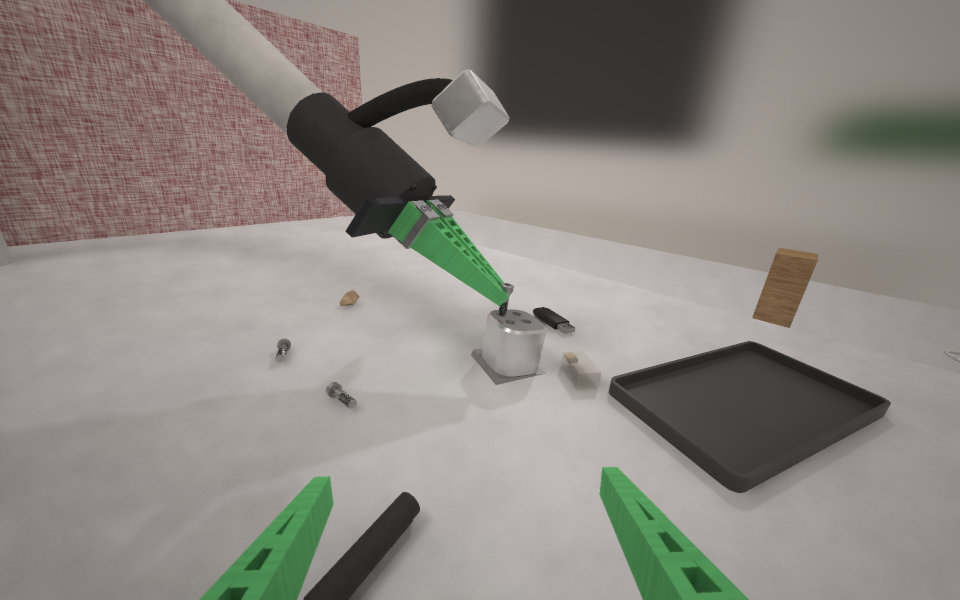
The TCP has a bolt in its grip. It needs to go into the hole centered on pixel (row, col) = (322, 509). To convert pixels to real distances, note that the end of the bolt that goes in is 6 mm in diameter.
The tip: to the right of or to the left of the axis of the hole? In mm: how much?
6.5 mm left
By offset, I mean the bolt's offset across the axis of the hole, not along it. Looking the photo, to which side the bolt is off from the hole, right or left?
Left
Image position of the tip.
(501, 315)
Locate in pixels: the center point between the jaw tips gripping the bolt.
(506, 299)
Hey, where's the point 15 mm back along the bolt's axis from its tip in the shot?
(505, 295)
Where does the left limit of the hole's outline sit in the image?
(504, 321)
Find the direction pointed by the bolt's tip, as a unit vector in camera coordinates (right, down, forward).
[-0.15, 0.93, 0.33]
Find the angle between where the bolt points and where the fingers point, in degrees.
59
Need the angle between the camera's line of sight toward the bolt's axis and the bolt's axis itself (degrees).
69
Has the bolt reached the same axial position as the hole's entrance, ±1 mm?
No
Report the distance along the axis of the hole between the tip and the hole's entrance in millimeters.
3.8 mm
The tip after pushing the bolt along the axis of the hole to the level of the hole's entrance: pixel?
(501, 320)
